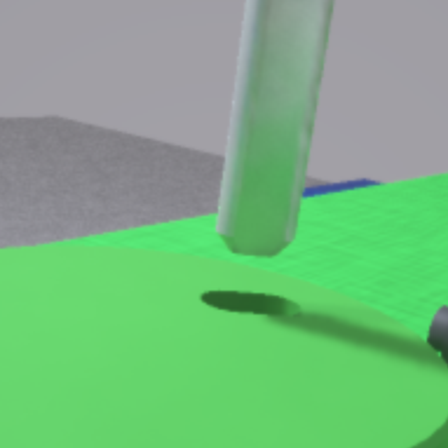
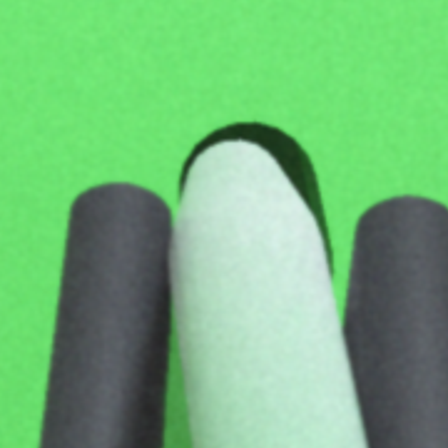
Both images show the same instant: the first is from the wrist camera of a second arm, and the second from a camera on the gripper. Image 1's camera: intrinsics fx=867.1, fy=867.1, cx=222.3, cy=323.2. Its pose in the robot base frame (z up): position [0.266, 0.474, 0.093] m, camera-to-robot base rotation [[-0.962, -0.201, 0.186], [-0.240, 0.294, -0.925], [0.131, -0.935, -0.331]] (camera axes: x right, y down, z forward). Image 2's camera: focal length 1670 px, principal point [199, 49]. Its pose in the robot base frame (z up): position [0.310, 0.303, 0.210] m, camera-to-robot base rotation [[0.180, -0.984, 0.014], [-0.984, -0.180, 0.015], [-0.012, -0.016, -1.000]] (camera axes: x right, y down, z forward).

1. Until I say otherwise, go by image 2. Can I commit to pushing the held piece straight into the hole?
Yes. It's lined up and straight, so slide it straight in.
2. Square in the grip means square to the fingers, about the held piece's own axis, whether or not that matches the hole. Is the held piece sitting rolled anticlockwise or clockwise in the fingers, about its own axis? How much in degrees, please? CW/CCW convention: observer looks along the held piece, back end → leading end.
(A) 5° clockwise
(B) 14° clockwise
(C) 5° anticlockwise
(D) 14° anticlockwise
D
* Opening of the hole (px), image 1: [251, 302]
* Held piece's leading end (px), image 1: [252, 252]
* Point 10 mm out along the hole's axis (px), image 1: [257, 258]
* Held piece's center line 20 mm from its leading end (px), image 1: [266, 158]
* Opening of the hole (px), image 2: [255, 228]
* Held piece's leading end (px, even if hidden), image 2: [242, 226]
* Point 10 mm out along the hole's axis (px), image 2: [258, 237]
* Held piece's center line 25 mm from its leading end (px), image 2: [247, 253]
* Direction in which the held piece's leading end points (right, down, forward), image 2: [0.01, 0.02, 1.00]
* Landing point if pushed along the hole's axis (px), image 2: [241, 216]
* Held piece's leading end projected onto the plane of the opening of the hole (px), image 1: [245, 303]
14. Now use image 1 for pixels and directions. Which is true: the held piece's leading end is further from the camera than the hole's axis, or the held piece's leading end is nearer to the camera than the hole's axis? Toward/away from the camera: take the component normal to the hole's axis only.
Nearer
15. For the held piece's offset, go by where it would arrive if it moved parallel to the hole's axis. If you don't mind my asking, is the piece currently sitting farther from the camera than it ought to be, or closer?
closer
